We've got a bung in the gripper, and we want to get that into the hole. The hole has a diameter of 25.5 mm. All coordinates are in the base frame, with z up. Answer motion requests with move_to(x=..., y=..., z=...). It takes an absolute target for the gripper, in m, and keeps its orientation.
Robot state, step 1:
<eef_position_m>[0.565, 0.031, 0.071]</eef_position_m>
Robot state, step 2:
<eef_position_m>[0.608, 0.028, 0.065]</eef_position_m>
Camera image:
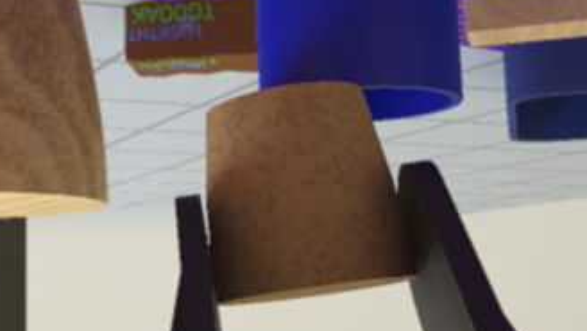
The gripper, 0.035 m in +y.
move_to(x=0.608, y=0.063, z=0.065)
